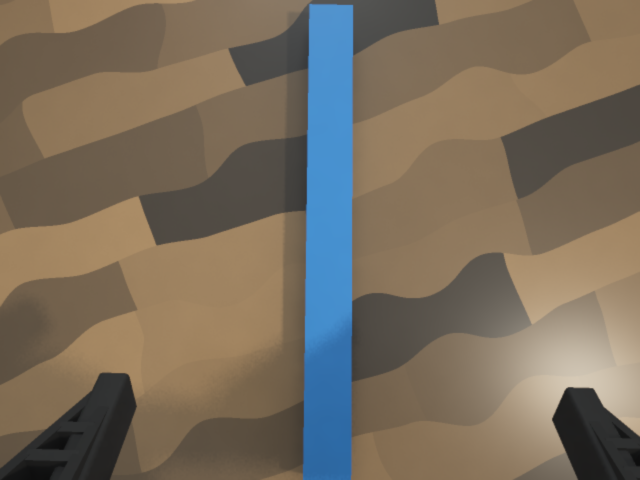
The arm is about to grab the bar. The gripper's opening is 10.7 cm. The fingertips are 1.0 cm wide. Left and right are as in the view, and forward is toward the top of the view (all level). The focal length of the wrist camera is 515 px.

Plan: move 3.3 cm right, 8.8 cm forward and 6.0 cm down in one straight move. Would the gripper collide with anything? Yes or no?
No
